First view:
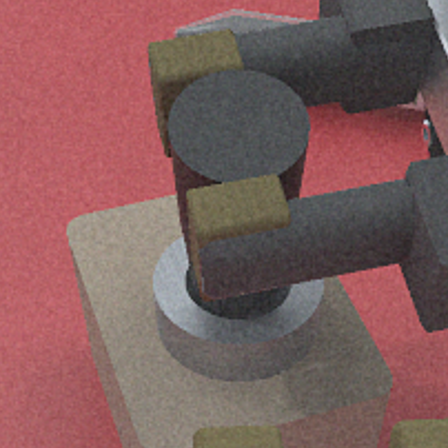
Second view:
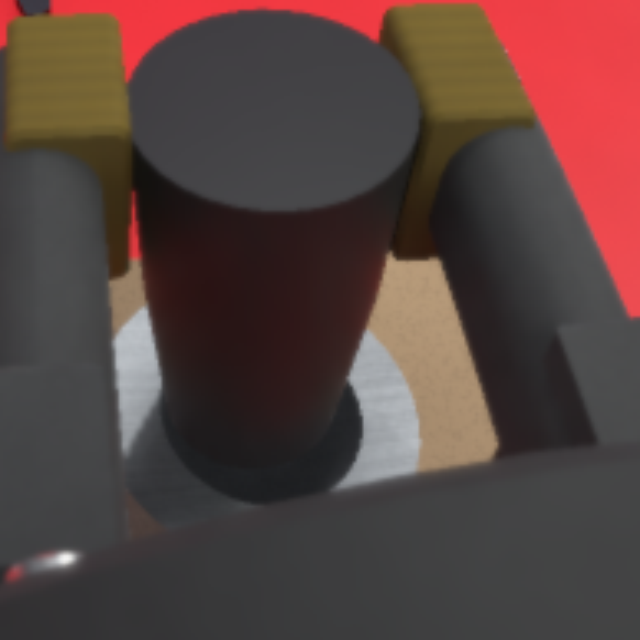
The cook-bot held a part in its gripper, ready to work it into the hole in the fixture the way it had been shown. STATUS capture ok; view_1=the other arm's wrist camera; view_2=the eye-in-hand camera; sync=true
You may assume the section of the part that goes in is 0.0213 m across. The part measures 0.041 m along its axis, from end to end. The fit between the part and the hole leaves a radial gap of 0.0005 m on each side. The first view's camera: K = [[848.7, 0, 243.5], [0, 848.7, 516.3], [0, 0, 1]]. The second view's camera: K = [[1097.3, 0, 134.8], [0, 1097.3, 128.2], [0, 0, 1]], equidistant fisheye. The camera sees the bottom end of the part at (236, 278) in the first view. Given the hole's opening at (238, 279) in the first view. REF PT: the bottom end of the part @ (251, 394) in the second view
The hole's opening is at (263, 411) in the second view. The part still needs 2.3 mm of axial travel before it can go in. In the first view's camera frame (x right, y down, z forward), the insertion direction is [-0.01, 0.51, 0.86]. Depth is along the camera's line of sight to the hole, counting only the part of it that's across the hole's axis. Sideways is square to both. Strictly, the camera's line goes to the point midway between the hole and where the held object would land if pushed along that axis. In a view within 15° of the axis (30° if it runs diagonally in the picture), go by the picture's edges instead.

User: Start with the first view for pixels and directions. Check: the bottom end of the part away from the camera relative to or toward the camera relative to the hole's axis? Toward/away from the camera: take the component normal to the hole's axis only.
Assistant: toward
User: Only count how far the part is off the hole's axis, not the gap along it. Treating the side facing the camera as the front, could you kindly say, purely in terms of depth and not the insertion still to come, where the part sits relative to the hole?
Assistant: In front of it
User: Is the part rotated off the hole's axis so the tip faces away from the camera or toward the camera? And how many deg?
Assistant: away, 12 degrees
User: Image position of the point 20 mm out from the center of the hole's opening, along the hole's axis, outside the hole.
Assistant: (239, 199)
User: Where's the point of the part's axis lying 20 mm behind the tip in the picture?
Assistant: (237, 213)
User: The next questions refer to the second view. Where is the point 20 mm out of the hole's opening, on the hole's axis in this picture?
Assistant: (319, 303)
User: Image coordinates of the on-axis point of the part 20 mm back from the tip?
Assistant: (260, 274)
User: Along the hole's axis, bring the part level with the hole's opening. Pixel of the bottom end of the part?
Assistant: (246, 405)
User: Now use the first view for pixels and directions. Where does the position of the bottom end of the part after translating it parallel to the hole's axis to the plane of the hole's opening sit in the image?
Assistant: (236, 286)
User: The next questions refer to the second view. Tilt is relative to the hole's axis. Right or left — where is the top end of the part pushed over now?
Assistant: It is pushed over to the left.
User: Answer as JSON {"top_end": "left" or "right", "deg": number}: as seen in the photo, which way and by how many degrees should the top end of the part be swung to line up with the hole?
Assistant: {"top_end": "right", "deg": 11}
